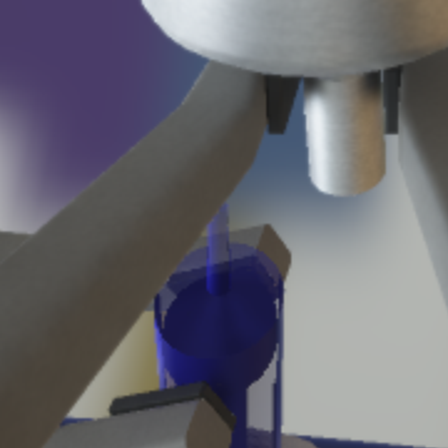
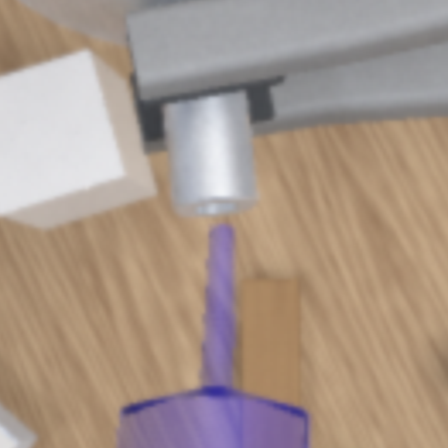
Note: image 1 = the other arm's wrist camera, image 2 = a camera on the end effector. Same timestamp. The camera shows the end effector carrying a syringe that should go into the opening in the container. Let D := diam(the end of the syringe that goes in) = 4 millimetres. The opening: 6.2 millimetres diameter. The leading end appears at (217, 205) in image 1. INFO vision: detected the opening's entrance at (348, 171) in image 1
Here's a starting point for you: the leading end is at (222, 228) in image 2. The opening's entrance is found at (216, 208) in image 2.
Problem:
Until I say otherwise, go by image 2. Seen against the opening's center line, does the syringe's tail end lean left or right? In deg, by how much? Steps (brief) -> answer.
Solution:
Leading end at (222, 228)
20 mm back along its center line: (216, 387)
If it were straight, that would be at (239, 388)
The difference has a component of 22.7 px left
At about 8.25 px/mm, that's 22.7 / 8.25 = 2.8 mm
Its tail end leans asin(2.8 / 20) = 8° that way, so its leading end points right
Final answer: 8° left

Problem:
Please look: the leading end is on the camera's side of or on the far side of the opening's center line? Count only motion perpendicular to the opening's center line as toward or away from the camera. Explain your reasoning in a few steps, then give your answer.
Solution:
Image 2: leading end at (222, 228), opening at (216, 208)
Image 1: leading end at (217, 205), opening at (348, 171)
Let g be the gap along the axis, d the offset away from image 2's camera, and s the offset to the right in image 2
s ≈ 0.5 mm
In image 2 it looks 2.6 mm out along the axis: 0.98 g + 0.21 d = 2.6
In image 1 it looks -21.9 mm across the axis (right is positive): 0.98 d - 0.2 s = -21.9
Solving: g = 7.4 mm, d = -22.2 mm
Final answer: Camera's side

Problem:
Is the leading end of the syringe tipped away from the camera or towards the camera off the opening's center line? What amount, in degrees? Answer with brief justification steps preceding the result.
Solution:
If it were straight, the syringe would be seen about 79° from end-on
It's seen about 73° from end-on
Its tail end leans 79 - 73 = 6° towards the camera, so its leading end points away from the camera
Final answer: 6° away
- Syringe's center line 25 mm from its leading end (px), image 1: (220, 303)
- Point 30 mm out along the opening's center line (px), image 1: (356, 314)
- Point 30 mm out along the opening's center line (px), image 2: (238, 418)
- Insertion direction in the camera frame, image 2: [-0.12, -0.97, 0.19]
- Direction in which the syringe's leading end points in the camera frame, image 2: [0.00, -0.95, 0.31]
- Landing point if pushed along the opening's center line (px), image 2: (216, 171)
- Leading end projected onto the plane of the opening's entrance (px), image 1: (213, 169)

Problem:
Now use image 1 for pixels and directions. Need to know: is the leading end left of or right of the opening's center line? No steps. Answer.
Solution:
Left

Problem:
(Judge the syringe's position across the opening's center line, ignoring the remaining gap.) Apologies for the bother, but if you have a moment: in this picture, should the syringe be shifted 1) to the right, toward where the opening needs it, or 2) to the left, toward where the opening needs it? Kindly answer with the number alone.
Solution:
1
